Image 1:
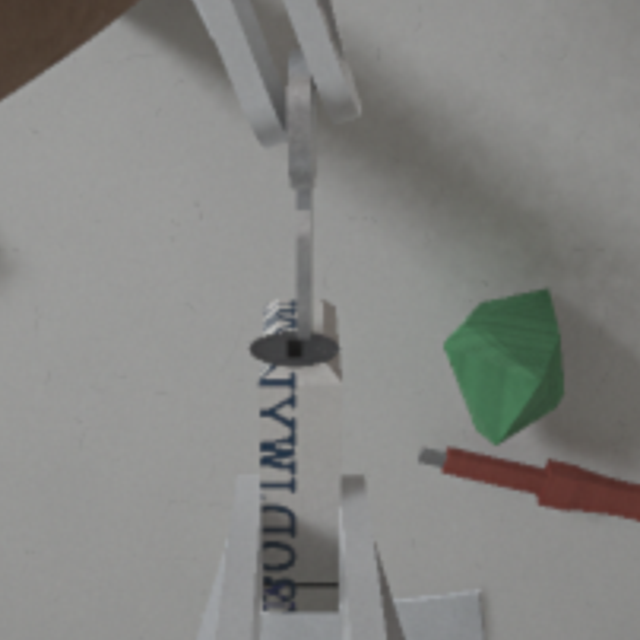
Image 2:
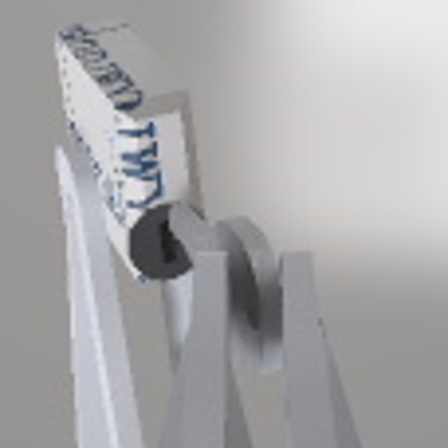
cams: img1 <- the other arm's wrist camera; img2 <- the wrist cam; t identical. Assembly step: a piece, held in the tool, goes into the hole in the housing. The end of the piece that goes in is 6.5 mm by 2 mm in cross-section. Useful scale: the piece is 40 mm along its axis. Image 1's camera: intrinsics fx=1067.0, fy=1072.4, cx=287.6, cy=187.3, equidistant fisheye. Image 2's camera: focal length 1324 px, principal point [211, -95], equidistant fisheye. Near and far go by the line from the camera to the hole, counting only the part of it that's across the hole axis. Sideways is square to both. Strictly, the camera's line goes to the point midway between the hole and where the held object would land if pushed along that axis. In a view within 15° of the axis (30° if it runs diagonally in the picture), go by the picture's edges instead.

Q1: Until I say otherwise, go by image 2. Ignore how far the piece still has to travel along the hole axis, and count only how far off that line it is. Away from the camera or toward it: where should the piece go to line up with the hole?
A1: Away from it
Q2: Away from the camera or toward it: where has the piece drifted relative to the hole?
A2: Toward it
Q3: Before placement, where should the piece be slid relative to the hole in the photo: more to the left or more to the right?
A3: It should be slid more to the left.
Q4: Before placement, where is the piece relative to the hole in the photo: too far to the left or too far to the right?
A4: It's too far to the right.
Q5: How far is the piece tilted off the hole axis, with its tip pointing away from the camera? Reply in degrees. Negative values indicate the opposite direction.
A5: 5
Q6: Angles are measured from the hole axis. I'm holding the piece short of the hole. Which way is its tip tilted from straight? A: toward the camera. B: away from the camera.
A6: B
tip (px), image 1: [304, 337]
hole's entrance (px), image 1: [294, 348]
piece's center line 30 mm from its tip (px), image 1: [303, 123]
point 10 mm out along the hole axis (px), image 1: [294, 280]
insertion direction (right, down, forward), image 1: [0.01, 0.97, 0.25]
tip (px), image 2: [175, 218]
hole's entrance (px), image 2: [168, 241]
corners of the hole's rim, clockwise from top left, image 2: [158, 222], [173, 218], [178, 260], [163, 263]
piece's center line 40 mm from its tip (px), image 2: [274, 323]
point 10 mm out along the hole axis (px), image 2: [190, 271]
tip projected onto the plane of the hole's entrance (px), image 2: [174, 217]
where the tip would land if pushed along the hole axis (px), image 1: [304, 338]
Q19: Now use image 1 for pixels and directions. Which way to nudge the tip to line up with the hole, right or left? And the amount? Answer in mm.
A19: left, 1.4 mm
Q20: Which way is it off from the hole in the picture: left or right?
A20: Right
